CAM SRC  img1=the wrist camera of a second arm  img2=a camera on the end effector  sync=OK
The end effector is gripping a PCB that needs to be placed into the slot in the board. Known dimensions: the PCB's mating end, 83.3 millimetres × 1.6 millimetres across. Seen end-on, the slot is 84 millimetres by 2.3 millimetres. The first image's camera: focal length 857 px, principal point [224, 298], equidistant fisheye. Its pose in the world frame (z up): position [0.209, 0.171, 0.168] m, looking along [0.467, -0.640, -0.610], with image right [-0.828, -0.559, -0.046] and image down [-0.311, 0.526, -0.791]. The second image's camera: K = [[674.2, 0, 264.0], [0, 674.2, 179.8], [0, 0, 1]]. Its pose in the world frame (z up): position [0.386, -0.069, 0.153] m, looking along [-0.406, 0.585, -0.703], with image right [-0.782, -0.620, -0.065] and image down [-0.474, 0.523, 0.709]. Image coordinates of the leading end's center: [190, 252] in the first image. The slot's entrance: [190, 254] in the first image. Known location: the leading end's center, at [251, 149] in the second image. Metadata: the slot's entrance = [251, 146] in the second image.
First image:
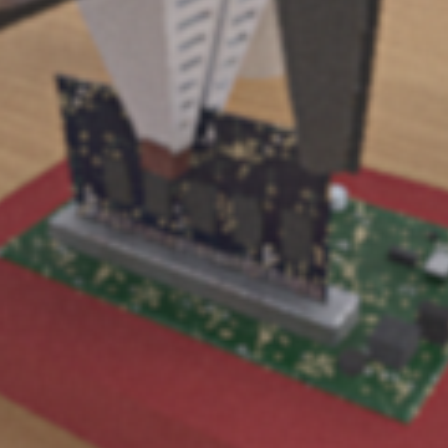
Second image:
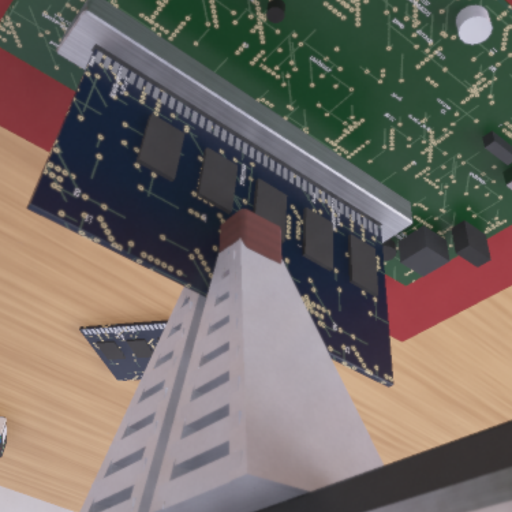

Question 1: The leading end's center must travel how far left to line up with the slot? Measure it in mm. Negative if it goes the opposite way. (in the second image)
0

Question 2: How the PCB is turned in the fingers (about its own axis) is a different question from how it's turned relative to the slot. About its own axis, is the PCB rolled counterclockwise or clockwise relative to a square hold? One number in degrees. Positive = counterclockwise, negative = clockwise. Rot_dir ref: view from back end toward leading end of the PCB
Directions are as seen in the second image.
+2

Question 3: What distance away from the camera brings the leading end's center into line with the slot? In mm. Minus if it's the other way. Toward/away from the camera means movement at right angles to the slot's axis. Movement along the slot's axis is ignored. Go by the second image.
0

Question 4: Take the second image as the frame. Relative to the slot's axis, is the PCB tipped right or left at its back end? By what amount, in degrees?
0°

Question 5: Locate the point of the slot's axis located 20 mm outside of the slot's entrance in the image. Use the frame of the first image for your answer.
[185, 190]

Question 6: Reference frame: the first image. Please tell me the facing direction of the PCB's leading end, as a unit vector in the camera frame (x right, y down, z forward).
[0.04, 0.79, 0.61]

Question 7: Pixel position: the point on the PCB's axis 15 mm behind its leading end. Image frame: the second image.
[246, 195]

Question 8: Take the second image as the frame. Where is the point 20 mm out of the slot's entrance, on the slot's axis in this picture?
[244, 209]

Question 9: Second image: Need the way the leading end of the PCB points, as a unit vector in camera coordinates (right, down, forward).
[0.06, -0.71, 0.71]

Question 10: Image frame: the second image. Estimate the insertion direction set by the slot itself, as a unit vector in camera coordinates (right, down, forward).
[0.06, -0.71, 0.70]

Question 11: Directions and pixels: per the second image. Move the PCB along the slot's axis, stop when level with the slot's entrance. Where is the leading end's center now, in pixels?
[251, 146]

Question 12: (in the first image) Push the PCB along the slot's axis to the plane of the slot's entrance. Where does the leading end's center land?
[190, 254]
